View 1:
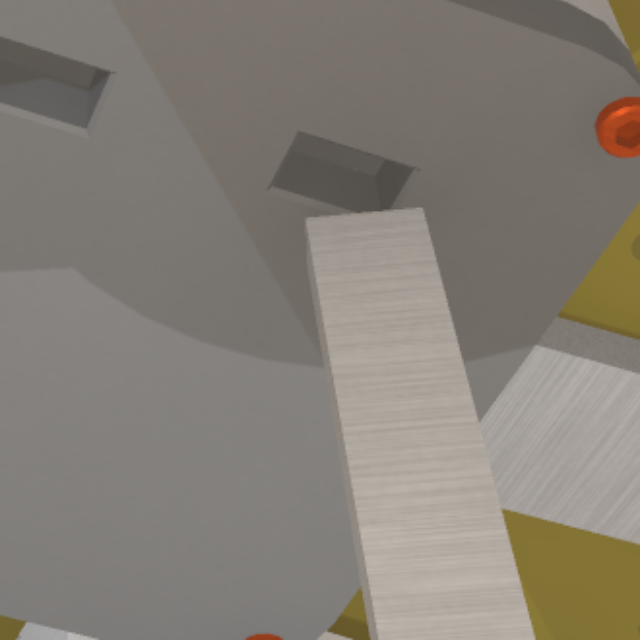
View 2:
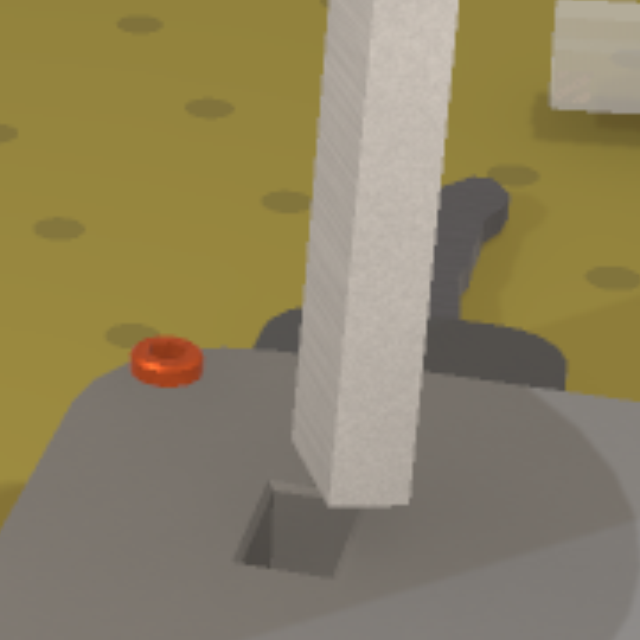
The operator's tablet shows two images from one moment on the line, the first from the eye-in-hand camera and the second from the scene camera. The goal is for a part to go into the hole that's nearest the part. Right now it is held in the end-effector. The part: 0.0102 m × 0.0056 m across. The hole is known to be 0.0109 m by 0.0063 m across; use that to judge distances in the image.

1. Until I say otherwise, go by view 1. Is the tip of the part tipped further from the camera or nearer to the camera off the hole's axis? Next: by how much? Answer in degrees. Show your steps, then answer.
If it were straight, the part would be seen about 40° from end-on
It's seen about 43° from end-on
Its back end leans 43 - 40 = 3° further from the camera, so its tip points nearer to the camera
Answer: nearer, 3 degrees
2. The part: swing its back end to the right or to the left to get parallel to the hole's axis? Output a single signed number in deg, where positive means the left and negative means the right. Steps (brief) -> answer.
Tip at [363, 236]
30 mm back along its center line: [422, 509]
If it were straight, that would be at [405, 495]
The difference has a component of 14.7 px to the right
At about 13.76 px/mm, that's 14.7 / 13.76 = 1.1 mm
Its back end leans asin(1.1 / 30) = 2° that way, so its tip points to the left
Answer: 2
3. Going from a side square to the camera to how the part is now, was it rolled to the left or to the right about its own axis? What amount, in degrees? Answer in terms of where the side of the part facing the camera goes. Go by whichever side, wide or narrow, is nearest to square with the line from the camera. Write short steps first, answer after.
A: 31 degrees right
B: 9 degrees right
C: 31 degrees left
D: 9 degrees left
Across its tip, its midline runs from [306, 241] to [421, 230]
Square to the camera, that would run from [306, 247] to [421, 224]
So it's rolled about 9° to the right
Answer: B
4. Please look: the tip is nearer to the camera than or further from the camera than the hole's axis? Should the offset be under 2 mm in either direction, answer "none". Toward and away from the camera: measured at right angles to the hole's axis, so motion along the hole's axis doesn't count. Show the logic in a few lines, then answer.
View 1: tip at [363, 236], hole at [343, 181]
View 2: tip at [349, 472], hole at [301, 528]
Let g be the gap along the axis, d the offset away from view 1's camera, and s the offset to the right in view 1
s ≈ 1.0 mm
In view 1 it looks 5.1 mm out along the axis: 0.61 g + 0.79 d = 5.1
In view 2 it looks 3.1 mm across the axis (right is positive): 0.93 d - 0.36 s = 3.1
Solving: g = 3.5 mm, d = 3.7 mm
Answer: further
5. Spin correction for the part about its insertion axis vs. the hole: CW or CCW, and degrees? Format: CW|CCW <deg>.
CW 26
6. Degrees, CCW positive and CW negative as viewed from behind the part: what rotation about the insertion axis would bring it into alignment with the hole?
-26°
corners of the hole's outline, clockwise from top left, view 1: [301, 136], [414, 172], [383, 224], [272, 189]
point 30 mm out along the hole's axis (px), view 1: [380, 428]
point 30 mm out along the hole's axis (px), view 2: [316, 145]
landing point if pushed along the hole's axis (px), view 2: [347, 514]
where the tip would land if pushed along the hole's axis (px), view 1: [359, 211]
